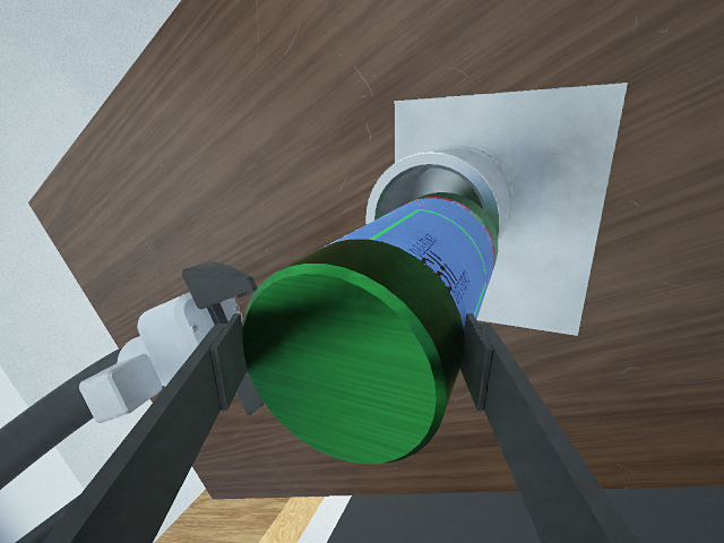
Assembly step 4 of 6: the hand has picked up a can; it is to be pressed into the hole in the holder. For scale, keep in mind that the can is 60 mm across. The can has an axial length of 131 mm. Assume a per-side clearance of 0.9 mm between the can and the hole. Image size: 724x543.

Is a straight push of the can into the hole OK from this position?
Not yet. Move the can 10.0 mm left and 10.6 mm up in the image. Then push it straight in.
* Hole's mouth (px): [427, 224]
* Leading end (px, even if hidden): [441, 246]
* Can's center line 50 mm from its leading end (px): [416, 275]
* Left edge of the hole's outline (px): [377, 219]
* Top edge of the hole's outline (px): [431, 168]
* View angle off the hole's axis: 19°
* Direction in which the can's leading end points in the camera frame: [0.40, -0.34, 0.85]
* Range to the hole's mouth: 21.6 cm
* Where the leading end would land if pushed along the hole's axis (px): [443, 244]
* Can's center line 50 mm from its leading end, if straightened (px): [415, 275]
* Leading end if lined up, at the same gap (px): [425, 226]
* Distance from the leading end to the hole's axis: 14.5 mm
